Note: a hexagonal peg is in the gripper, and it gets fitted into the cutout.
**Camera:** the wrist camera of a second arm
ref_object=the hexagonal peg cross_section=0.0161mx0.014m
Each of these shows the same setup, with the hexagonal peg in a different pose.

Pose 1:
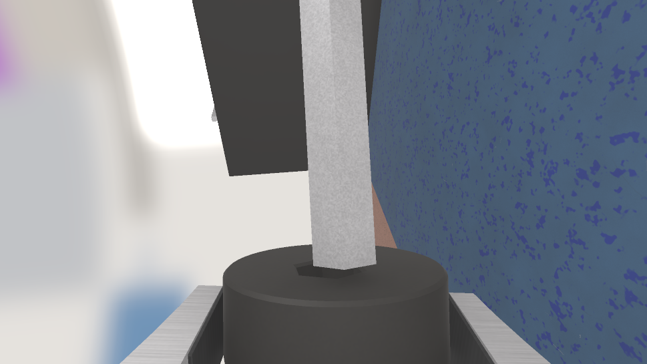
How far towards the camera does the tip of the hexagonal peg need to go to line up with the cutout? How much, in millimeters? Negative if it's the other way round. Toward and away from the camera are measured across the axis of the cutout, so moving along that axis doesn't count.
-9.3

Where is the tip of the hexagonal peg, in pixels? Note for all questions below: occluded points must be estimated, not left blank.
[344, 260]

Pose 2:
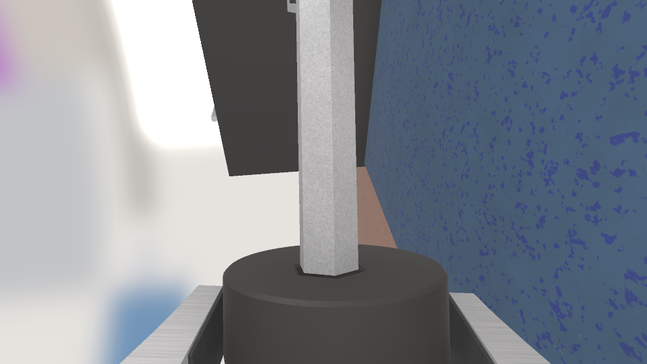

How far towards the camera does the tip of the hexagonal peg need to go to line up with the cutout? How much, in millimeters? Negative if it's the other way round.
0.0

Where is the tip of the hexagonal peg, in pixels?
[328, 267]

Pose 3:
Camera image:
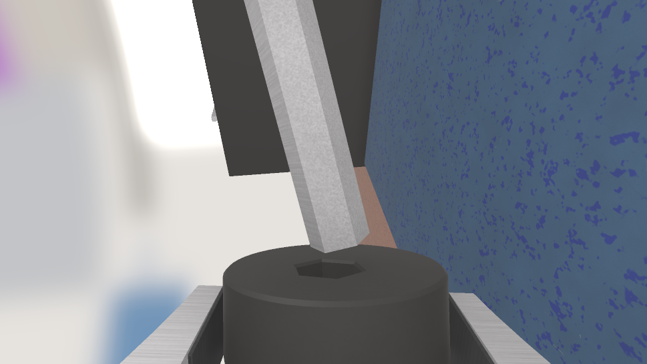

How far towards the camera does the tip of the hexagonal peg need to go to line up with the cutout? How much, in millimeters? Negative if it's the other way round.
0.7

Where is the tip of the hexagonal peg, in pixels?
[339, 239]

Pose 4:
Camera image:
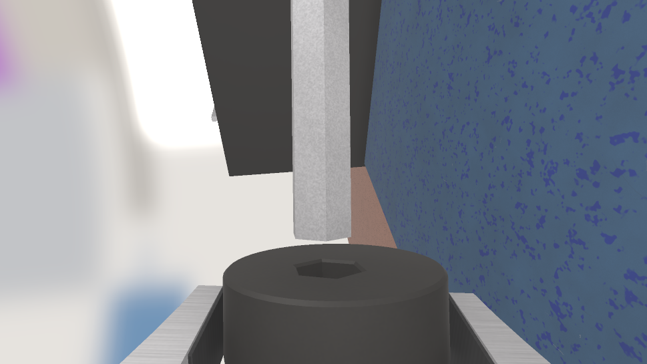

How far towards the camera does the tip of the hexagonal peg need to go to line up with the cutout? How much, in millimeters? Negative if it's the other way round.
-1.6

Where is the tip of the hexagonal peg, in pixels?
[321, 234]

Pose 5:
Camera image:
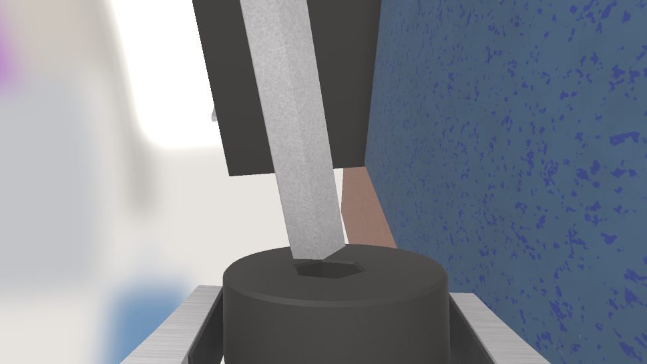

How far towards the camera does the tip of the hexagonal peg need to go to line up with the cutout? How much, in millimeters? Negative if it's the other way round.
2.4

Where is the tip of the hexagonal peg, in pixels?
[316, 245]

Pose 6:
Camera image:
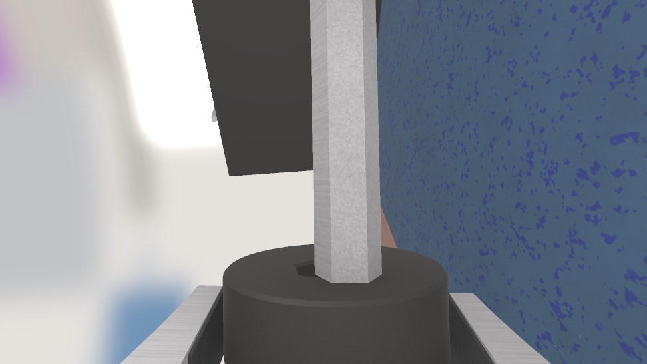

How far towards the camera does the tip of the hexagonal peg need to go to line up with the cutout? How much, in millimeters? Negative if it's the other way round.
-6.5

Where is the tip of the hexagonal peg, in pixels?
[348, 274]
